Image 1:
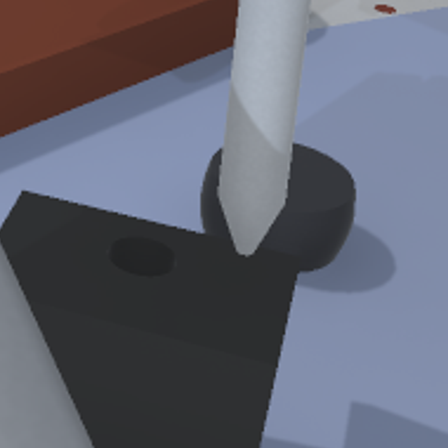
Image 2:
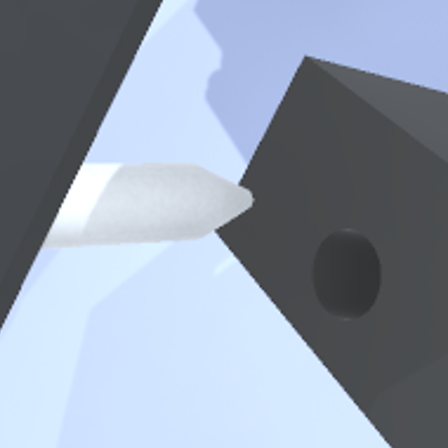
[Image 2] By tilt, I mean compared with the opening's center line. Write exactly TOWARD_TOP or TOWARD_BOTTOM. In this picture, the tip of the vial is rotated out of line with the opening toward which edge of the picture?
TOWARD_TOP
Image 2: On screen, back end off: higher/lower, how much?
Lower, 9°
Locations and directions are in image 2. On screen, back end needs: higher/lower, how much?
Higher, 9°
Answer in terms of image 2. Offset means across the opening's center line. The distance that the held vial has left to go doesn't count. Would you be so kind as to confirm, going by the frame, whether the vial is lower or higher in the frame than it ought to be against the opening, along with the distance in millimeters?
Higher, 7 mm
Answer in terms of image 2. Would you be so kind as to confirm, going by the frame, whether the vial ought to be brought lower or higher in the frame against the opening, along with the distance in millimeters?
Lower, 7 mm
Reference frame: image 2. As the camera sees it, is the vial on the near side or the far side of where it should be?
the far side
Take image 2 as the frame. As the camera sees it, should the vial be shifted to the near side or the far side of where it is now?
the near side
